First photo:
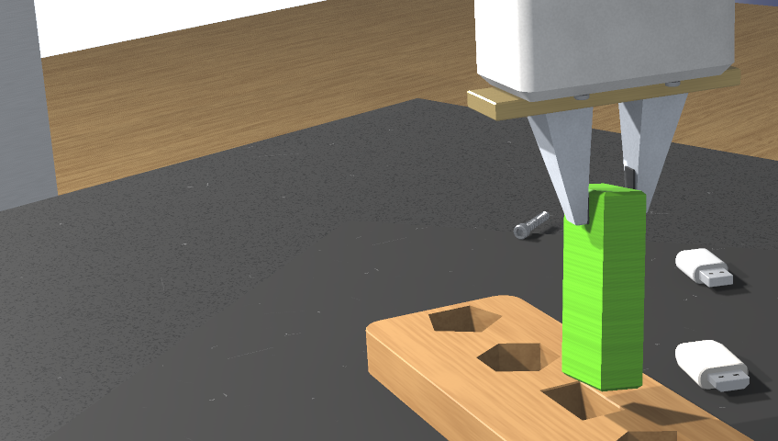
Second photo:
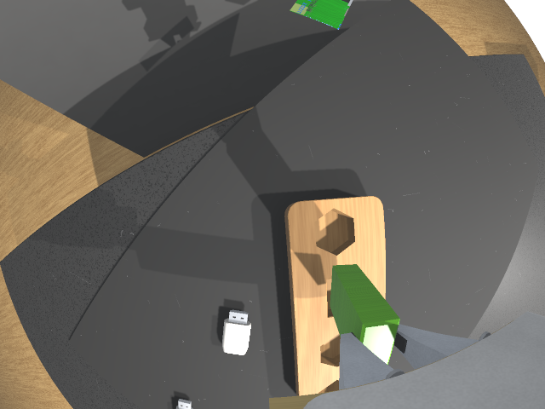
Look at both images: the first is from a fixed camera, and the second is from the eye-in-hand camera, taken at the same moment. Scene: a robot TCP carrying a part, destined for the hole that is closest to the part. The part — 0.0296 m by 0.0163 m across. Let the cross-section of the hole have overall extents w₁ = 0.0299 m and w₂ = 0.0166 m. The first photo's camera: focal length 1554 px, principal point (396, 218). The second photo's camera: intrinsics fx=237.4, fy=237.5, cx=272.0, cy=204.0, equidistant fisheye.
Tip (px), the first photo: (601, 381)
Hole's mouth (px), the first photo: (581, 399)
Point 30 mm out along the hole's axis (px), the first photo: (579, 322)
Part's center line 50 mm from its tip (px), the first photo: (603, 241)
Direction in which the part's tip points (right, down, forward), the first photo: [0.00, 0.99, 0.12]
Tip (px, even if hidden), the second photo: (342, 284)
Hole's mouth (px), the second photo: (338, 297)
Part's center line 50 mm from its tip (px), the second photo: (364, 326)
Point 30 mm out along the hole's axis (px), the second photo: (353, 312)
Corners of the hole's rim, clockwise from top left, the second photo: (326, 279), (348, 276), (348, 313), (327, 317)
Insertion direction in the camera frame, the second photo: [-0.06, 0.05, 1.00]
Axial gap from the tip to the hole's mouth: 11.9 mm
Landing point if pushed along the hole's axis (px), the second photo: (337, 280)
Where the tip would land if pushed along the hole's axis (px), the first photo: (601, 412)
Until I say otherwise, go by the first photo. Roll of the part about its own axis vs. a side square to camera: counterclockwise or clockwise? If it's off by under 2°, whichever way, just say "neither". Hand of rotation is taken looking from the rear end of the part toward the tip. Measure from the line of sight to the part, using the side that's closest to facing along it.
Counterclockwise
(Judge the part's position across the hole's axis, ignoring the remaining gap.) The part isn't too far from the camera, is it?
No, it isn't.
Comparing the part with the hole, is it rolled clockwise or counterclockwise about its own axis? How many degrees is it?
Clockwise, 3°
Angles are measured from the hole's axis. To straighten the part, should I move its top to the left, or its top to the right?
Top to the left
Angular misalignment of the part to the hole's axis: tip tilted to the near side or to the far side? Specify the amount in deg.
Near side, 10°
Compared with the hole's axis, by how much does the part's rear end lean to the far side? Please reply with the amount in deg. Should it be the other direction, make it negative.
10
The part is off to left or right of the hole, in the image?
Right
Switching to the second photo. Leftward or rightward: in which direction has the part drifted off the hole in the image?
Leftward
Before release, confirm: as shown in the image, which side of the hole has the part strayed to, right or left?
Left
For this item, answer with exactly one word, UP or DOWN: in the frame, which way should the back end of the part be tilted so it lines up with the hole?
UP
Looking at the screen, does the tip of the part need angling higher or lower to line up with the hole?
Lower
